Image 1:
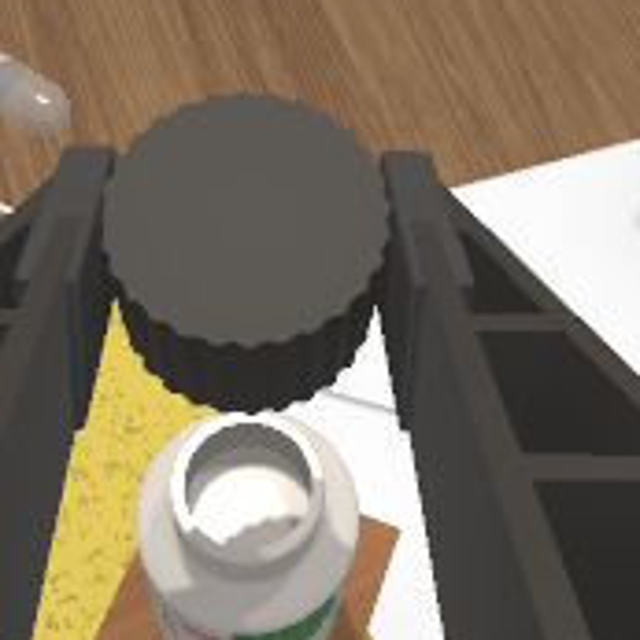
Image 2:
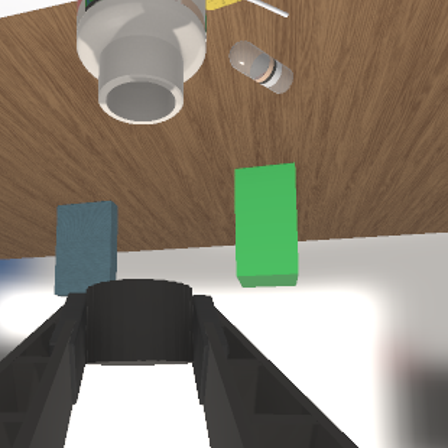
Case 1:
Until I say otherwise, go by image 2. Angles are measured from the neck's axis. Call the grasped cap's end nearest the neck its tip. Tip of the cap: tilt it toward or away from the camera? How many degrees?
Toward, 3°
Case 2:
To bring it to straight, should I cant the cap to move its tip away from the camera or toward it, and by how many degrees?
Tip toward the camera, 3°
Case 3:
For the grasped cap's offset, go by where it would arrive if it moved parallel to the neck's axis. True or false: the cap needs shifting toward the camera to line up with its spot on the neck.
True
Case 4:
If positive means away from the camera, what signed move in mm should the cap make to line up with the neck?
-7 mm
